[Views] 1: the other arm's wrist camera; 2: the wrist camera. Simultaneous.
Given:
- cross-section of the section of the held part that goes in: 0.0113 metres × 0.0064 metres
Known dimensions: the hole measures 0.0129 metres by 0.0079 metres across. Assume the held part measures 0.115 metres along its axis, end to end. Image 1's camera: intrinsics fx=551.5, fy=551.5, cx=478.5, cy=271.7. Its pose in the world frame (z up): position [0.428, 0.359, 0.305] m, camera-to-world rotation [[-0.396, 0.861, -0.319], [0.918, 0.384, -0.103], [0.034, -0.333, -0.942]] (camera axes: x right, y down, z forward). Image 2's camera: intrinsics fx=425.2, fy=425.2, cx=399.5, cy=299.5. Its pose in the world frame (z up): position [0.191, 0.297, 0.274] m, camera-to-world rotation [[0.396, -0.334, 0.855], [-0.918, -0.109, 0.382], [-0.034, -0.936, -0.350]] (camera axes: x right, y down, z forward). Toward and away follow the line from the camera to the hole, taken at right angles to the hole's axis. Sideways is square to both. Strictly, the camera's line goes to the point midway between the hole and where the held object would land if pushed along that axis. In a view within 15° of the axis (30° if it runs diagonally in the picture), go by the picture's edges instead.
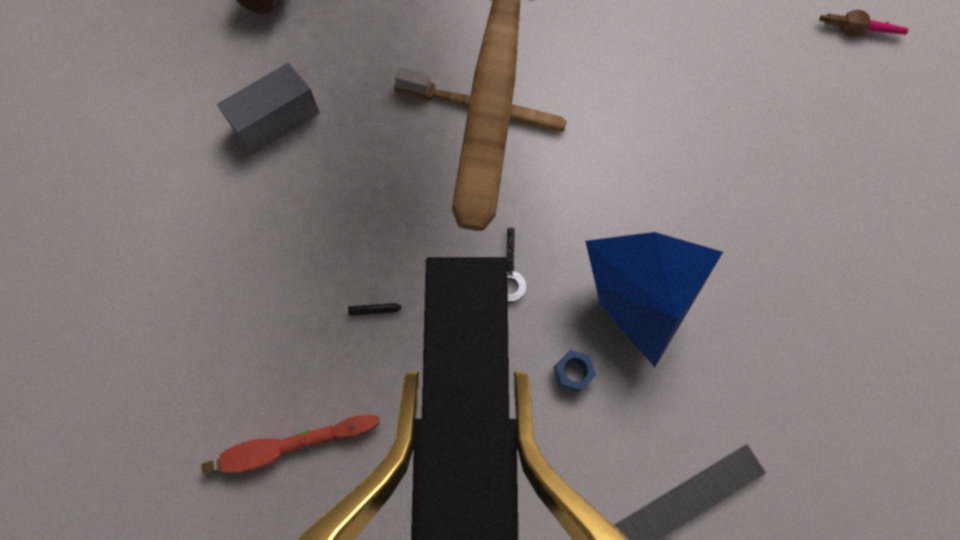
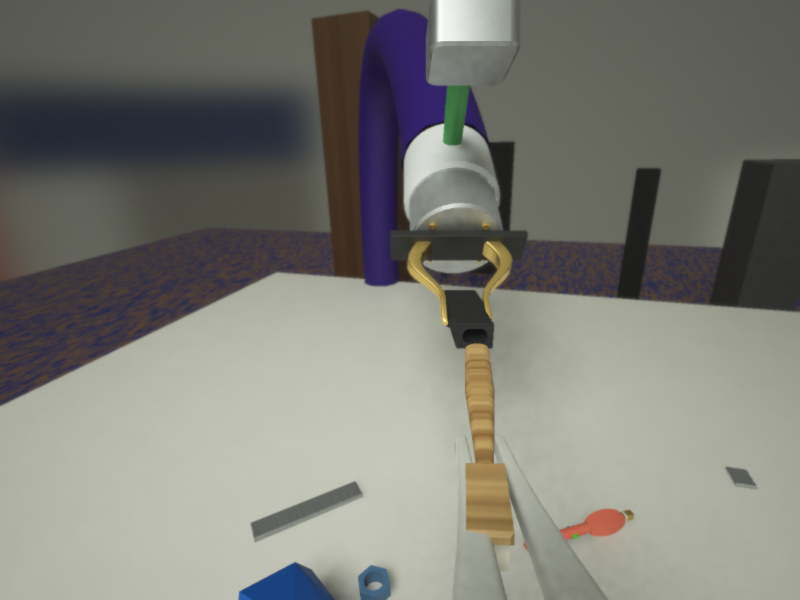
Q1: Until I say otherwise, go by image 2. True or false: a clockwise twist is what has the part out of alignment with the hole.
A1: False

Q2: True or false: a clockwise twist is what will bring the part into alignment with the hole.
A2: True

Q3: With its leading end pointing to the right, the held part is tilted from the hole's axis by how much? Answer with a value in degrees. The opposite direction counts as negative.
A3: 8

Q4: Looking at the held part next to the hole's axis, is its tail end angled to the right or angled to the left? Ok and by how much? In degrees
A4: 8° left

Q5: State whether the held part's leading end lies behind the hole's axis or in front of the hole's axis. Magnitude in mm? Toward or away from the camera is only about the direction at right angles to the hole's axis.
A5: 1 mm behind

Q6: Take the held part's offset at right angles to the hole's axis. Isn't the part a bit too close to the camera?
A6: No

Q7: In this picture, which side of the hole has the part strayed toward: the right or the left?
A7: It has strayed toward the left.

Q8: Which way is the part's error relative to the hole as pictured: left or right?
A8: Left
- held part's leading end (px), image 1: (471, 227)
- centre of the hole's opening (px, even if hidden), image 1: (467, 264)
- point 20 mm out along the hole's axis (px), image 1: (467, 188)
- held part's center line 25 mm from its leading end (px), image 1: (485, 138)
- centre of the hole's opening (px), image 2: (475, 336)
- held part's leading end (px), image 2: (476, 347)
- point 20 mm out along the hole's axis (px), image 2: (482, 351)
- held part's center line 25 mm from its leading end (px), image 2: (478, 369)
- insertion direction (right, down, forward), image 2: [0.00, -0.28, 0.96]
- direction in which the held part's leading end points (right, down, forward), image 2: [0.14, -0.28, 0.95]
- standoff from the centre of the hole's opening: 10 mm
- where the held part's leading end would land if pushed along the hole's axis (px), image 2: (473, 339)
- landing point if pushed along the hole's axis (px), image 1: (471, 266)
